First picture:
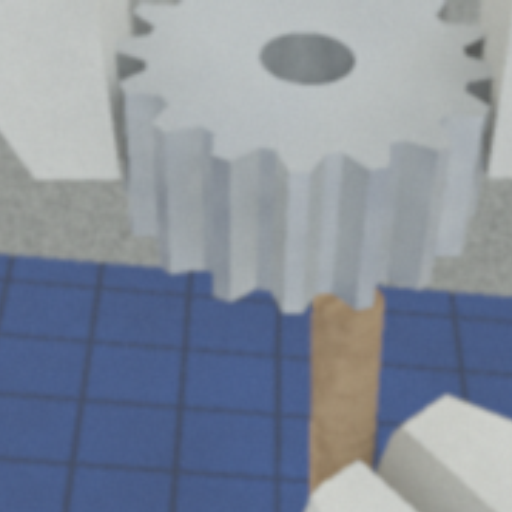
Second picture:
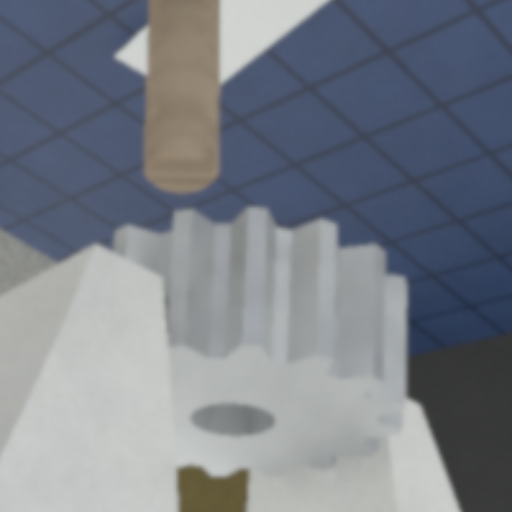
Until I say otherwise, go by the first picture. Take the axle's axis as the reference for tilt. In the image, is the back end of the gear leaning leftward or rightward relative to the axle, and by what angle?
Rightward, 3°
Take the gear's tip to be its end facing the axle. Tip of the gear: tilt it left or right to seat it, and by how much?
Right by 3°
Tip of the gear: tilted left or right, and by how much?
Left by 3°
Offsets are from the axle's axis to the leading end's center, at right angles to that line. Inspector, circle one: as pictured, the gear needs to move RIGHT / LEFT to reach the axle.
Right
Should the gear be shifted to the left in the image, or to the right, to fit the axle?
It should be shifted to the right.
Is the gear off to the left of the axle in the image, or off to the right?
It's off to the left.
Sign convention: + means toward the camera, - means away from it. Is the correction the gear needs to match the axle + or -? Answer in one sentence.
The correction is -.
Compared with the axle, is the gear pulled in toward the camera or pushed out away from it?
Pulled in
